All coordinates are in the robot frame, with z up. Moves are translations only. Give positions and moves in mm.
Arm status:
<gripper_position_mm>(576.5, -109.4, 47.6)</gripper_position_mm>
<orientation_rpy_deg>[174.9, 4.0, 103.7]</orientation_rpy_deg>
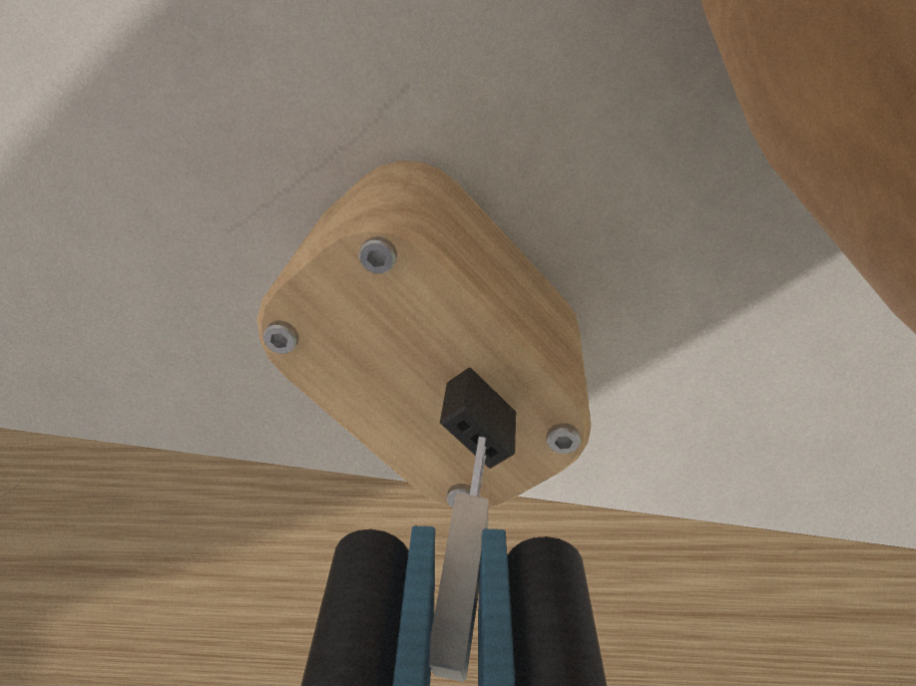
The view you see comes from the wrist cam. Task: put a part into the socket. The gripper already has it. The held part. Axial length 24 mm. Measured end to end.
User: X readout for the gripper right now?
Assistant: 576.5 mm

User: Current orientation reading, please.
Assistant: [174.9, 4.0, 103.7]
